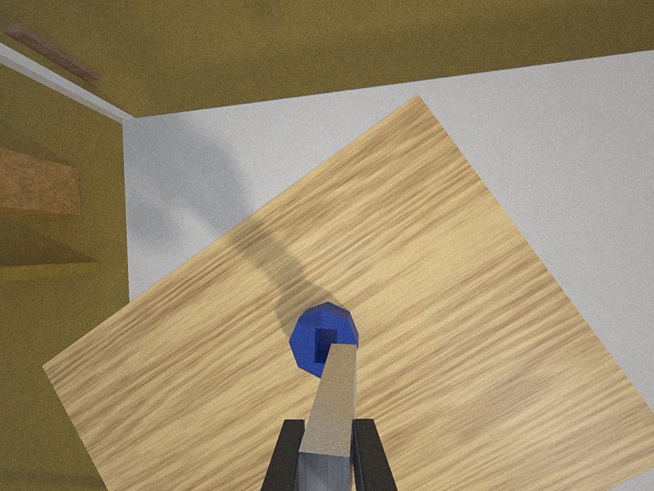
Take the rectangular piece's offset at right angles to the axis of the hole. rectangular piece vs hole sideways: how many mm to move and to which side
17.8 mm, left
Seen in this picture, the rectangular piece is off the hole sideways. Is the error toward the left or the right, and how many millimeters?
Toward the right, 17.8 mm
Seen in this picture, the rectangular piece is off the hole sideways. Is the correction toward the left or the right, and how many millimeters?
Toward the left, 17.8 mm
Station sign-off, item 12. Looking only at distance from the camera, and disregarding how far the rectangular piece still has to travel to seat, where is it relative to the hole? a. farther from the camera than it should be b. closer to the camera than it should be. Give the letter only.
b
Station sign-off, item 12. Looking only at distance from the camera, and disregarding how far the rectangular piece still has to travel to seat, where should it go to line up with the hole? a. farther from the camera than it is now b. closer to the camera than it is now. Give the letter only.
a
